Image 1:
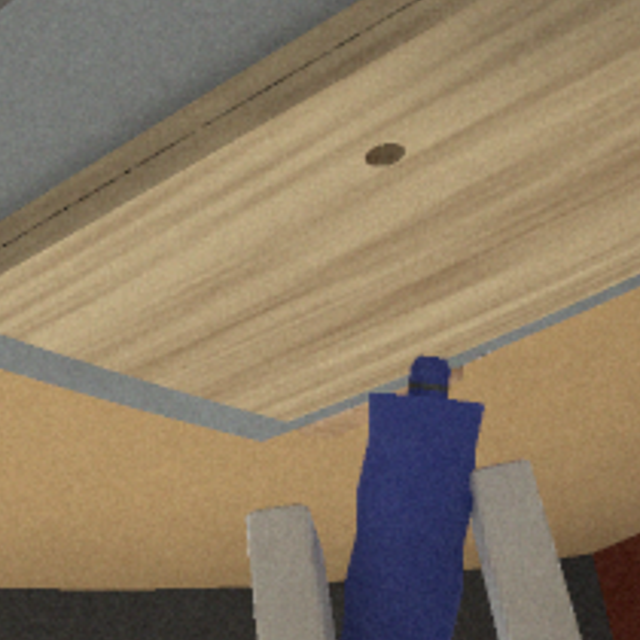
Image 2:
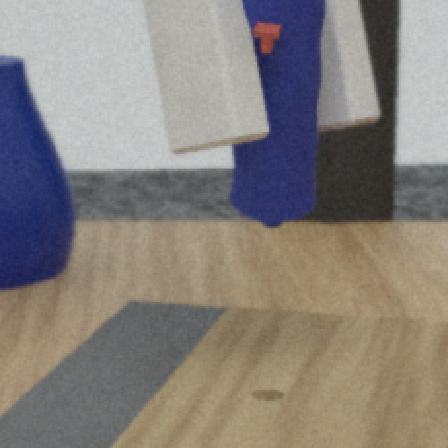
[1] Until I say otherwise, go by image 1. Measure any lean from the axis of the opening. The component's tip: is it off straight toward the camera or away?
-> Toward, by 16°.
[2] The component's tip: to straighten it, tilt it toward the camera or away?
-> Away, by 16°.
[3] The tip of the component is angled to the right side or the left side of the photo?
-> It is angled to the right side.
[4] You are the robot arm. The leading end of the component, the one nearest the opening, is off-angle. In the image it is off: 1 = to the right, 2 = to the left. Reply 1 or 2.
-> 1
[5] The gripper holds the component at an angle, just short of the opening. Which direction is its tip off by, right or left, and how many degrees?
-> Right, 19 degrees
